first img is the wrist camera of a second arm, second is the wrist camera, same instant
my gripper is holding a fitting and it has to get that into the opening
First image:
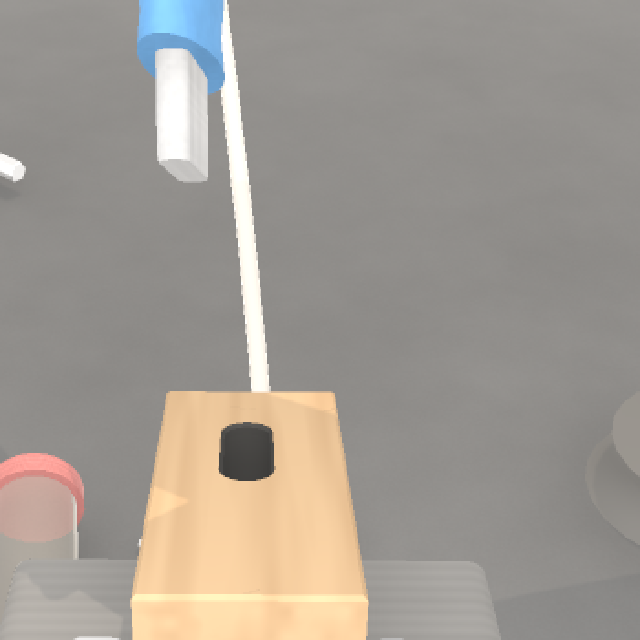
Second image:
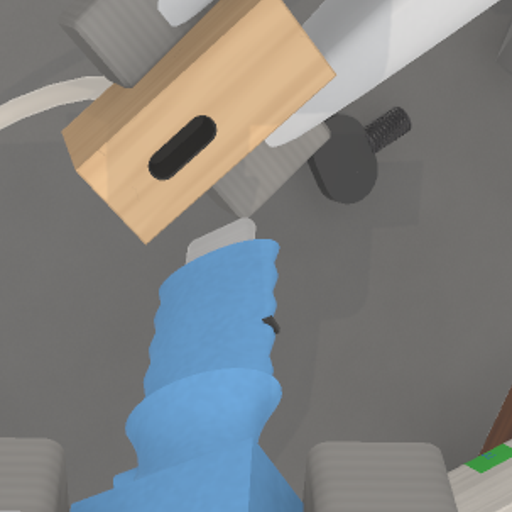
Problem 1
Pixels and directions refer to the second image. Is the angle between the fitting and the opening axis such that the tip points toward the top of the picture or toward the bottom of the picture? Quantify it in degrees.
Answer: Up, 14°

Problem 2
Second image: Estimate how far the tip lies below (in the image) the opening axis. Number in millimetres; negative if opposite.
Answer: 4

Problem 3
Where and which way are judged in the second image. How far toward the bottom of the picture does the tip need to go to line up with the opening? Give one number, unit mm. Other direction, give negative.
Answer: -4

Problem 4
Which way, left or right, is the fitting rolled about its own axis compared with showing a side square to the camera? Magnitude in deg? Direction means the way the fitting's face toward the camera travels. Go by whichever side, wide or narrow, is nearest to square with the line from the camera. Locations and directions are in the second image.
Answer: Left, 36°

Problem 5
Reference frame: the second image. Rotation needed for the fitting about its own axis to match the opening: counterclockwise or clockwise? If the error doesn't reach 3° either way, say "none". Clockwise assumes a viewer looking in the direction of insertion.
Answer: Counterclockwise

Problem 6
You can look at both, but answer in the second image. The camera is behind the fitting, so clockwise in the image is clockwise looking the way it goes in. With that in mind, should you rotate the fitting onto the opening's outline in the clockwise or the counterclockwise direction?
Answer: Rotate it in the counterclockwise direction.

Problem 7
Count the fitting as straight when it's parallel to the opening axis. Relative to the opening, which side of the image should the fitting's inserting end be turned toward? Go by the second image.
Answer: Left

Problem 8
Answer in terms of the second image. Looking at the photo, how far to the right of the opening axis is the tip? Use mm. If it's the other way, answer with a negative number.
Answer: 1

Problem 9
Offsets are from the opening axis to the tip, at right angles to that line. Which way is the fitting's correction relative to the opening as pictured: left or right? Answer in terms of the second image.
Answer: Left
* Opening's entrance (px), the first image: (247, 450)
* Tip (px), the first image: (184, 171)
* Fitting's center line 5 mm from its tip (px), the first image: (182, 78)
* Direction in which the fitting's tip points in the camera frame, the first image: [0.01, 0.99, 0.12]
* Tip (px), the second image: (221, 236)
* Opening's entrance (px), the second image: (182, 148)
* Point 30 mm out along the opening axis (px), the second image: (250, 247)
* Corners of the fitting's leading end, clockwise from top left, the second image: (185, 243), (249, 214), (258, 228), (194, 257)
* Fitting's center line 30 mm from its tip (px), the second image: (196, 459)
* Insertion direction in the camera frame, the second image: [-0.21, -0.48, 0.85]
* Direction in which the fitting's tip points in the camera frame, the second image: [0.07, -0.69, 0.72]
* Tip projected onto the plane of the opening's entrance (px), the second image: (189, 185)
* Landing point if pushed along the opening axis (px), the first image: (189, 436)
